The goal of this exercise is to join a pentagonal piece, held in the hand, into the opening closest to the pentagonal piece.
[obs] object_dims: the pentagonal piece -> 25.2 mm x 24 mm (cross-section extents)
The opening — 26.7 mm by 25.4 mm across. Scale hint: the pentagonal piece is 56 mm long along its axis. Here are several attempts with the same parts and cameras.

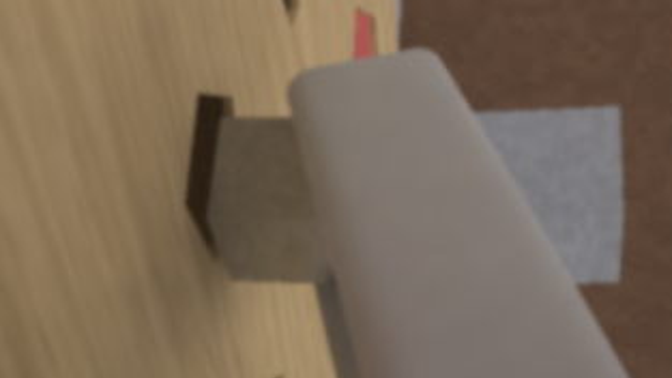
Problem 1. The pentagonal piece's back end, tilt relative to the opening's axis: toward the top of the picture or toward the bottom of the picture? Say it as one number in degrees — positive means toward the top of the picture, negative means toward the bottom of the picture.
0

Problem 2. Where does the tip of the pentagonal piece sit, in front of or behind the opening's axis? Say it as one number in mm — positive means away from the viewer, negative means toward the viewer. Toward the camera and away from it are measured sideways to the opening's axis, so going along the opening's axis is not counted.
2.3

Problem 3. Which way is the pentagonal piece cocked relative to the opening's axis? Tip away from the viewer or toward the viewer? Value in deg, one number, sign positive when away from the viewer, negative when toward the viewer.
0

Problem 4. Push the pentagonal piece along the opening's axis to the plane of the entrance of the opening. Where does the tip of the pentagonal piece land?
[219, 193]

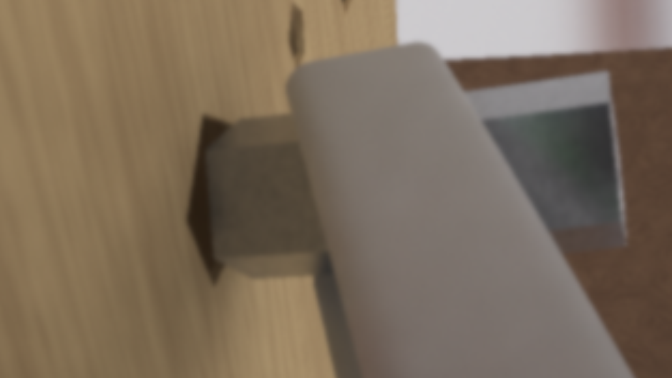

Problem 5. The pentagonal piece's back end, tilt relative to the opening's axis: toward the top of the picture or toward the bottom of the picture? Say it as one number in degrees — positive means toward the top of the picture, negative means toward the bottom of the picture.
5

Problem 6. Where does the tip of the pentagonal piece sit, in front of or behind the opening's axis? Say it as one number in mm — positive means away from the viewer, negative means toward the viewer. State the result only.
3.6

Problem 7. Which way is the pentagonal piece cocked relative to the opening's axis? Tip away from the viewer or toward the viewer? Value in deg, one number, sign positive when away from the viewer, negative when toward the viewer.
4

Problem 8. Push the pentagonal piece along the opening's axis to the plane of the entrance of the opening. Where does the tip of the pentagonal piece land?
[225, 200]

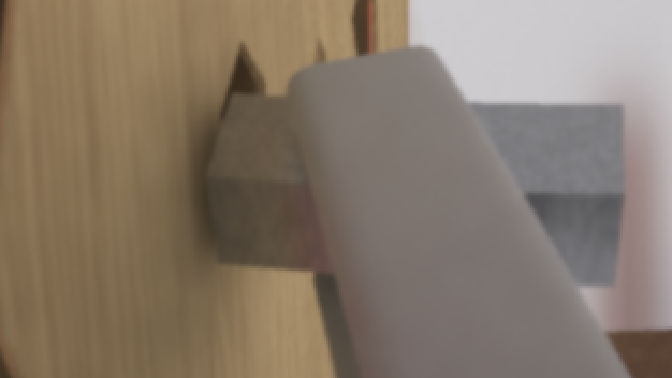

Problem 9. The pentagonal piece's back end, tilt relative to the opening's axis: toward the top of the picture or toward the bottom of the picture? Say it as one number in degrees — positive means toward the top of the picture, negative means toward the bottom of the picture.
-3

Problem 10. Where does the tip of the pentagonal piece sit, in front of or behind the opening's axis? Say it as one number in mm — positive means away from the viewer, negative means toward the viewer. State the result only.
-15.2

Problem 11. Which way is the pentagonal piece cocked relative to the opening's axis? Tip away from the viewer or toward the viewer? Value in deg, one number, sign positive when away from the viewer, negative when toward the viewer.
-1

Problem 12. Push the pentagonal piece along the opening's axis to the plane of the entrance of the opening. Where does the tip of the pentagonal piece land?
[217, 179]

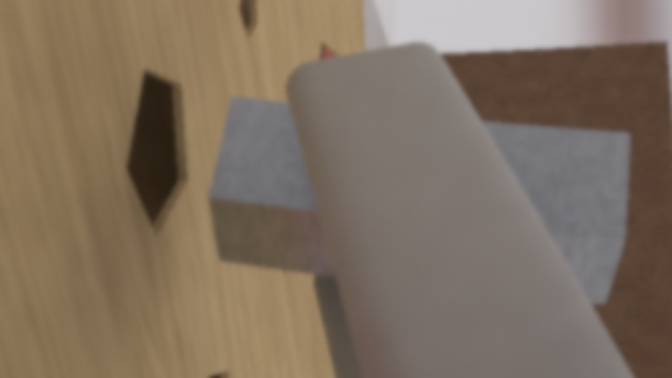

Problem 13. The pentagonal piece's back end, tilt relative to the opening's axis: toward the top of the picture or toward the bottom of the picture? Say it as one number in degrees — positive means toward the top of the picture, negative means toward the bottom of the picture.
-7

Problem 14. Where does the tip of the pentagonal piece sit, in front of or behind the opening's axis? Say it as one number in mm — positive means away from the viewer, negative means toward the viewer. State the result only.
-5.1

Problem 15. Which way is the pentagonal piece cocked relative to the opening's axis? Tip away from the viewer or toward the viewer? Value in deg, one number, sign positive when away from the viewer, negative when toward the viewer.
-5

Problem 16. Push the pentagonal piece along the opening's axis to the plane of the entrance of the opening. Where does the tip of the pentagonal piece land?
[148, 171]

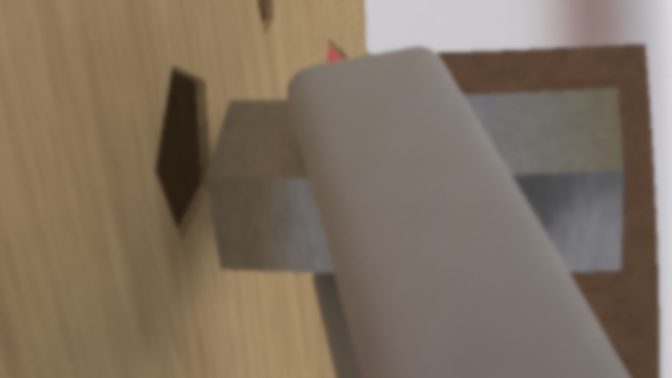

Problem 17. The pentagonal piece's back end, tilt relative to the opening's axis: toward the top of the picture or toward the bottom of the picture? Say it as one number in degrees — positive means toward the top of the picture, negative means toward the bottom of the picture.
0

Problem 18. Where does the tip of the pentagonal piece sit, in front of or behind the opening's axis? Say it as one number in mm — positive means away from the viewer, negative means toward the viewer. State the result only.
3.6

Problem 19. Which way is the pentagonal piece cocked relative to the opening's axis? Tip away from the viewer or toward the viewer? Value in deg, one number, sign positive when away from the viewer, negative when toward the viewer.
2

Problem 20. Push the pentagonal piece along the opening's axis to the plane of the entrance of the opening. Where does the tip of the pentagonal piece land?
[192, 186]

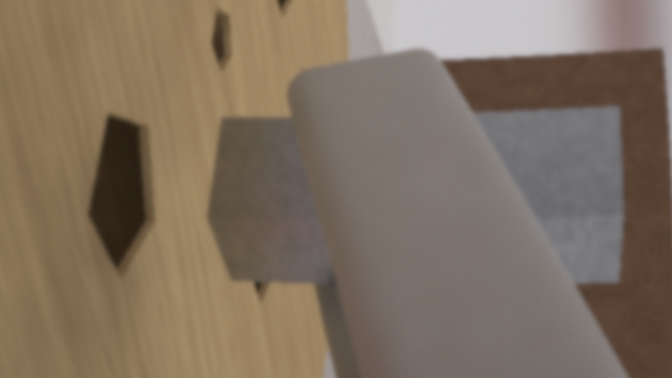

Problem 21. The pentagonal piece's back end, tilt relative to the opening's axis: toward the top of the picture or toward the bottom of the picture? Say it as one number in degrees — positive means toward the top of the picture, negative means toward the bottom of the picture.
0

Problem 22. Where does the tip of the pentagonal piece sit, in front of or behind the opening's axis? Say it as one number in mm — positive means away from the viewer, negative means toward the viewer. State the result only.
0.0

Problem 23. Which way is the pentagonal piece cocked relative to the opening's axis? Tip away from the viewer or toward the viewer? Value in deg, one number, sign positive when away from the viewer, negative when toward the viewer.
0

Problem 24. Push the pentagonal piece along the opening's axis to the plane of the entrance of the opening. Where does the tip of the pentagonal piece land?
[125, 190]

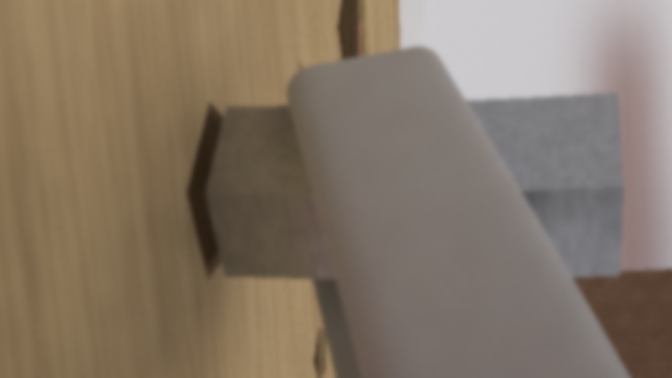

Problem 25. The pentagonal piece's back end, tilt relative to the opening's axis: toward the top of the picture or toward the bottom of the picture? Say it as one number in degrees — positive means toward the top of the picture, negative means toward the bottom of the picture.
0

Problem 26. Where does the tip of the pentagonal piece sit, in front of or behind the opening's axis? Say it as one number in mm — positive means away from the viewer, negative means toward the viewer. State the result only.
-0.4

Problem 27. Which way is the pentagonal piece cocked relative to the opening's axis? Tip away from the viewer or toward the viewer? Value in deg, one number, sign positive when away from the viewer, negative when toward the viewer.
0

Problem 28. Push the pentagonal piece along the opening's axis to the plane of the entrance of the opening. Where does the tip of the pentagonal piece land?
[216, 190]

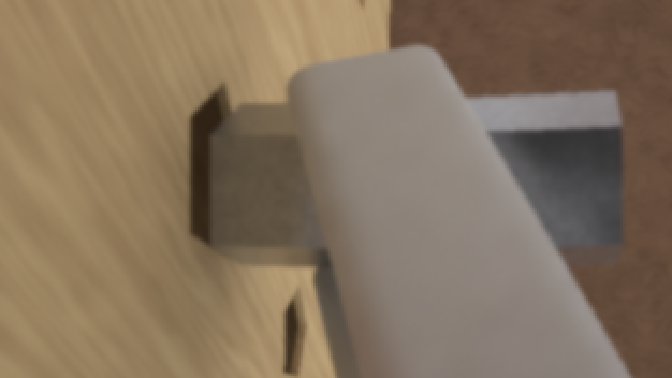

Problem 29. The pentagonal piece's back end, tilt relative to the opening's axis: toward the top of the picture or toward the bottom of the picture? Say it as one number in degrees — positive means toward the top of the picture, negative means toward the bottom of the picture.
0

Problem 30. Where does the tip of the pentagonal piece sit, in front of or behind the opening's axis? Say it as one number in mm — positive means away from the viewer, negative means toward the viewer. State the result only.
3.1

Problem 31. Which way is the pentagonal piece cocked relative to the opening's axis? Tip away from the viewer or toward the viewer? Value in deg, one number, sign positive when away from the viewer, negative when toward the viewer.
0

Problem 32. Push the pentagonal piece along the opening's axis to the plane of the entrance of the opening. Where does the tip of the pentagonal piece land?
[222, 186]
